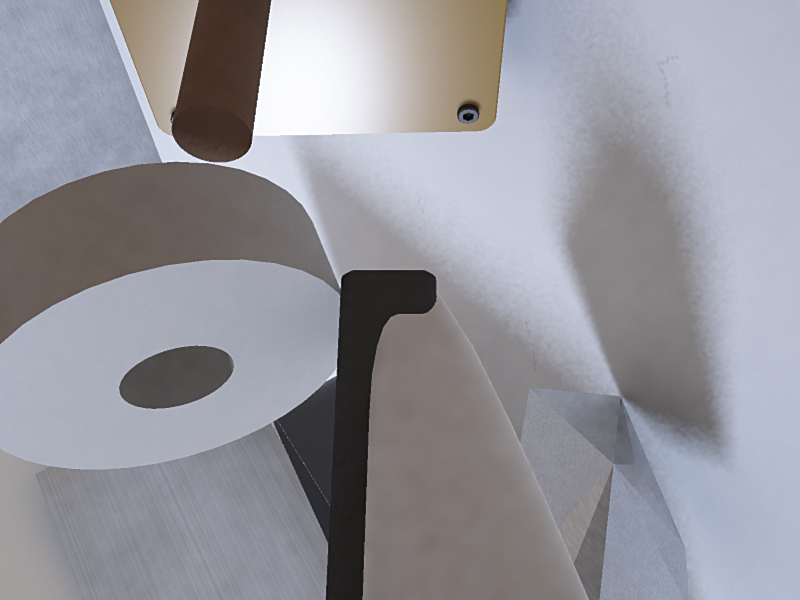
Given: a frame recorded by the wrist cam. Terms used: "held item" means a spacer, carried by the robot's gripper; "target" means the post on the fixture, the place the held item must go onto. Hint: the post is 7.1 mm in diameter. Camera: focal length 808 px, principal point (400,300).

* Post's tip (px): (212,135)
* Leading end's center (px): (153,284)
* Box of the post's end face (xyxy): [171, 106, 252, 162]
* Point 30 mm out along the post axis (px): (157,447)
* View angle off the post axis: 47°
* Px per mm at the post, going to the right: 11.5
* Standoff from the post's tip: 14.3 mm
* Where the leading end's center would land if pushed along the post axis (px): (178,157)
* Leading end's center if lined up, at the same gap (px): (189,264)
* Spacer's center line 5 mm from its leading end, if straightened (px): (142,335)

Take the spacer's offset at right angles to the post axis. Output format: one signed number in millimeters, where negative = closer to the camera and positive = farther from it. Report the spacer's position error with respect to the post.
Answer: 3.9

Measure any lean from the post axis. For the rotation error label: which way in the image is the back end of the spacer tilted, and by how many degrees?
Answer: Right, 20°
